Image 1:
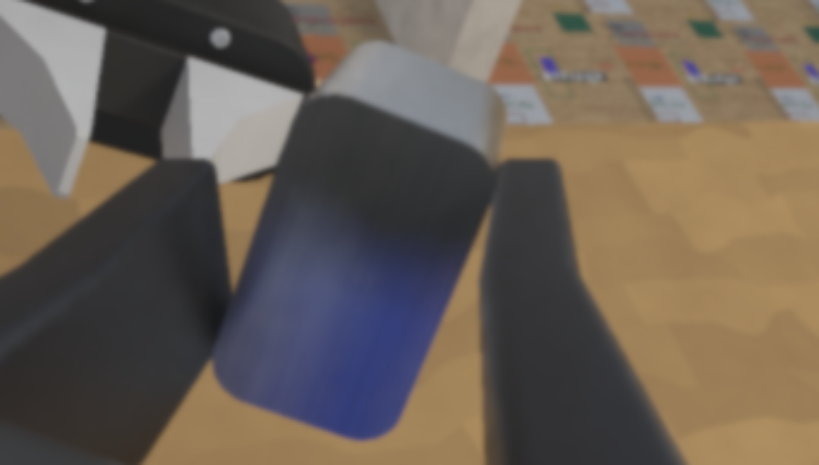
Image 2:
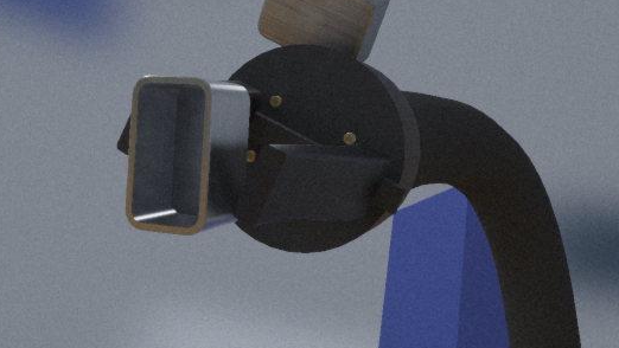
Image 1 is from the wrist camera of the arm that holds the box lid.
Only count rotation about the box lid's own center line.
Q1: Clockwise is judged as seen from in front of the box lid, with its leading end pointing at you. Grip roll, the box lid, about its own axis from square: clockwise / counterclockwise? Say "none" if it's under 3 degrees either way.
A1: Counterclockwise
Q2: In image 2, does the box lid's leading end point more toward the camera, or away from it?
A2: Toward
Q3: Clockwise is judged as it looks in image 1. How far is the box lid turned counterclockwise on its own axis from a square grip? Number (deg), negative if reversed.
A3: -23
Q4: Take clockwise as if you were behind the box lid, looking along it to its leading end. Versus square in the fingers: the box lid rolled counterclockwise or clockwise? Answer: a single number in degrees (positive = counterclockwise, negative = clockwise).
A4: -23
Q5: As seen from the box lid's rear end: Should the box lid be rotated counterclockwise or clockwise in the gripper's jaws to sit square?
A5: Counterclockwise
